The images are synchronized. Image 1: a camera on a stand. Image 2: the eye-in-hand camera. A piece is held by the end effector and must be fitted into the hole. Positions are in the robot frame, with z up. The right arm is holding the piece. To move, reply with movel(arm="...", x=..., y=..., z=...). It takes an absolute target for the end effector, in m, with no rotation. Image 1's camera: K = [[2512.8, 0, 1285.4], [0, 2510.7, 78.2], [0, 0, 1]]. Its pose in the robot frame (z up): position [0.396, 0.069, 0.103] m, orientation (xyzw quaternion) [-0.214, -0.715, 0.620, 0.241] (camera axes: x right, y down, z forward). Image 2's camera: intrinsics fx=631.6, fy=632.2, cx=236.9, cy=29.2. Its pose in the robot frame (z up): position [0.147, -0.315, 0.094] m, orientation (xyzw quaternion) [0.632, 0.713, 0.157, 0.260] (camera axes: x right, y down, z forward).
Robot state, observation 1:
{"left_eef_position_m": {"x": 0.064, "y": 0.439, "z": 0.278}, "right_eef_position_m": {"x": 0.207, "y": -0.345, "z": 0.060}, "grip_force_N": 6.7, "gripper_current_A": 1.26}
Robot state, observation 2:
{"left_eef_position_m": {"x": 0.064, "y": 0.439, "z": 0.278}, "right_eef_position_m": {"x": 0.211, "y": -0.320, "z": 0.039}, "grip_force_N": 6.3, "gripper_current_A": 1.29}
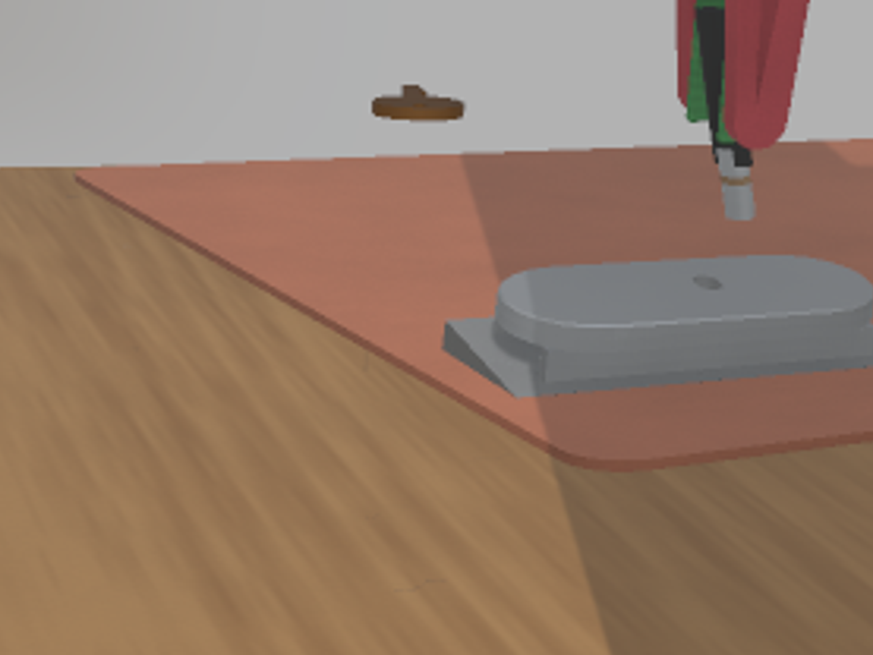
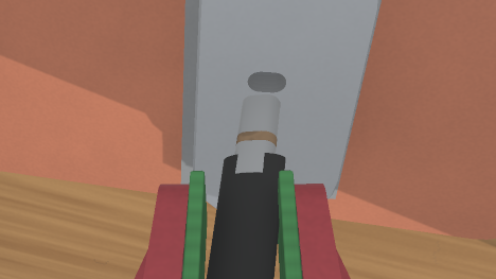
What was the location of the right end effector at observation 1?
{"x": 0.207, "y": -0.345, "z": 0.060}
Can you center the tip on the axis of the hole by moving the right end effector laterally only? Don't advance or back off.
movel(arm="right", x=0.216, y=-0.318, z=0.039)
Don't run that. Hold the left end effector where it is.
movel(arm="left", x=0.064, y=0.439, z=0.278)
